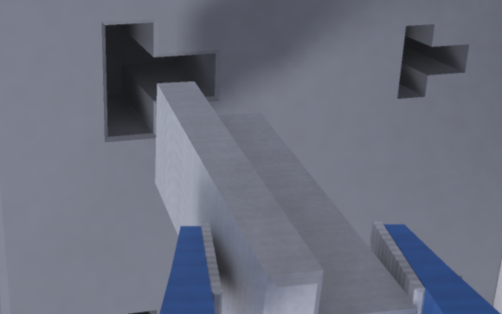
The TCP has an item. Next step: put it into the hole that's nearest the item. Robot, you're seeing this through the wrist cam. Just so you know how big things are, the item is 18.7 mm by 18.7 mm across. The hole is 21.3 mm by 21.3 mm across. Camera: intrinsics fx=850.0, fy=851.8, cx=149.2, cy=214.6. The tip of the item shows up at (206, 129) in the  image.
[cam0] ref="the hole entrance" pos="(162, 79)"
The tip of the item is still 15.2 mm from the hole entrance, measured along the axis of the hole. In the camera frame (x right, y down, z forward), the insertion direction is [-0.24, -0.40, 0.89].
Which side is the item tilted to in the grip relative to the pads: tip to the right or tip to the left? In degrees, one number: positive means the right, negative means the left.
-10
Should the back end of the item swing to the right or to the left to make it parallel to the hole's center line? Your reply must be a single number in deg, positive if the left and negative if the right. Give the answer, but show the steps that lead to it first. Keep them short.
Tip at (206, 129)
50 mm back along its center line: (305, 285)
If it were straight, that would be at (329, 253)
The difference has a component of 20.3 px to the left
At about 7.46 px/mm, that's 20.3 / 7.46 = 2.7 mm
Its back end leans asin(2.7 / 50) = 3° that way, so its tip points to the right
=> -3
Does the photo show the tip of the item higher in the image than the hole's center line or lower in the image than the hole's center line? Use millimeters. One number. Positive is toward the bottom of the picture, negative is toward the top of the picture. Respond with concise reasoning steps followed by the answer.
Tip at (206, 129), hole at (162, 79)
Gap along the axis ≈ 15.2 mm
Pushed straight in, it lands at (182, 104)
Its miss has a component of 26.5 px toward the bottom of the picture
Scale that way ≈ 5.12 px/mm
Offset = 26.5 / 5.12 = 5.2 mm
=> 5.2
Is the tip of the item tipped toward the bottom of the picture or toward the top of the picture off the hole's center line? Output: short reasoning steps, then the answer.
Tip at (206, 129)
50 mm back along its center line: (305, 285)
If it were straight, that would be at (329, 253)
The difference has a component of 30.6 px toward the bottom of the picture
At about 7.14 px/mm, that's 30.6 / 7.14 = 4.3 mm
Its back end leans asin(4.3 / 50) = 5° that way, so its tip points toward the top of the picture
=> Up
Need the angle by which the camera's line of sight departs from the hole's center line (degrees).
21°
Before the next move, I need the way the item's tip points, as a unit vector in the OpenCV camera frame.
[-0.19, -0.48, 0.86]
